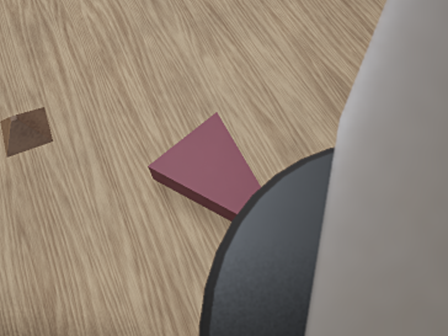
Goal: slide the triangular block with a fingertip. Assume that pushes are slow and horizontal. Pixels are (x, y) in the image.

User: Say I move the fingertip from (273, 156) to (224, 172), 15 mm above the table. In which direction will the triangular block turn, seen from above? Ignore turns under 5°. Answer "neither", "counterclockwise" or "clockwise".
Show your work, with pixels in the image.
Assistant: In the image, it goes mostly left.
The center of mass is at (217, 177).
The push's line passes through the center of mass.
Pushing left, through the center of mass, slides it with almost no turn.
Answer: neither
